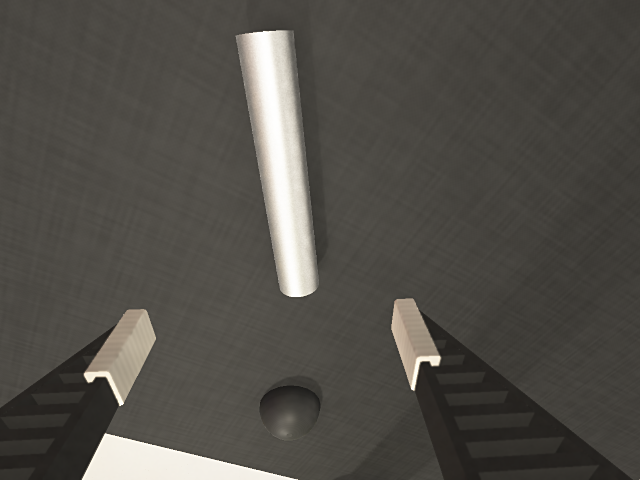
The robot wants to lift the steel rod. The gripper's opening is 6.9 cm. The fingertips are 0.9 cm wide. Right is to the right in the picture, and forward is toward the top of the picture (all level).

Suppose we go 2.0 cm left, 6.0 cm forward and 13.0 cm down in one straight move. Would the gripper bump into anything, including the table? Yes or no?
Yes
